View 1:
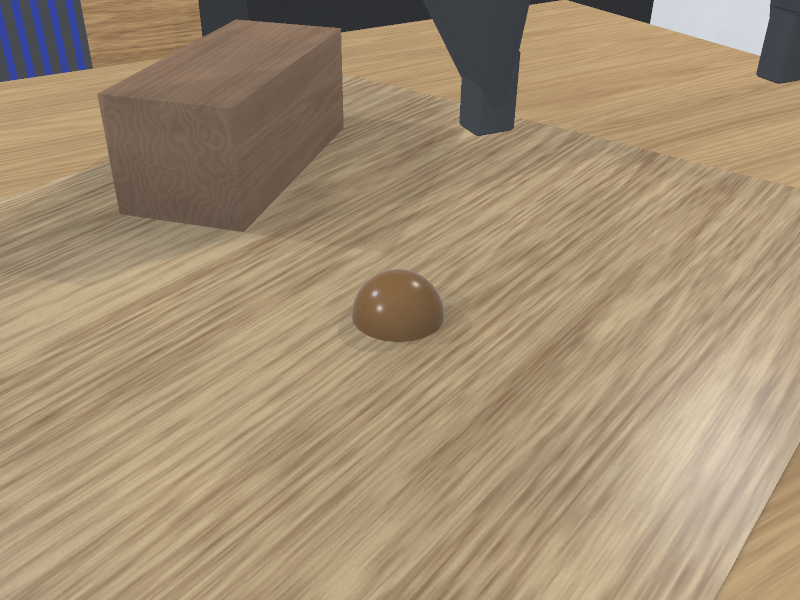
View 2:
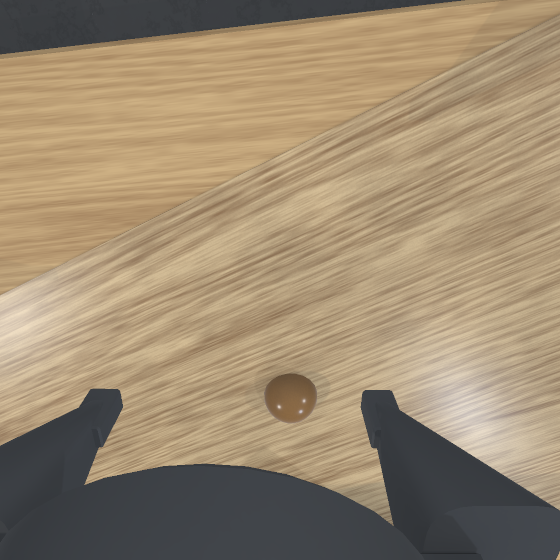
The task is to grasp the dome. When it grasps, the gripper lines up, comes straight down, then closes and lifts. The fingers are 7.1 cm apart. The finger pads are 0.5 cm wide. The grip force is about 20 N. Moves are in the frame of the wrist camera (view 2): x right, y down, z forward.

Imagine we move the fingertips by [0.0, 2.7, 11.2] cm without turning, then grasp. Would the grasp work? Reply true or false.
false

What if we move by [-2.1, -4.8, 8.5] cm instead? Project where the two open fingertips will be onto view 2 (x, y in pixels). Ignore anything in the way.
[145, 253] and [285, 254]

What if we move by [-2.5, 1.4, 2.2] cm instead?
[76, 419] and [279, 419]

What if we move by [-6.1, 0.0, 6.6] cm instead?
[45, 356] and [200, 356]

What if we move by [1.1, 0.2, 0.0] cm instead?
[158, 403] and [397, 404]

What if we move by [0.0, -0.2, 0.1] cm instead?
[123, 392] and [360, 393]

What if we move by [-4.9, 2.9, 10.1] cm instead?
[104, 397] and [235, 397]
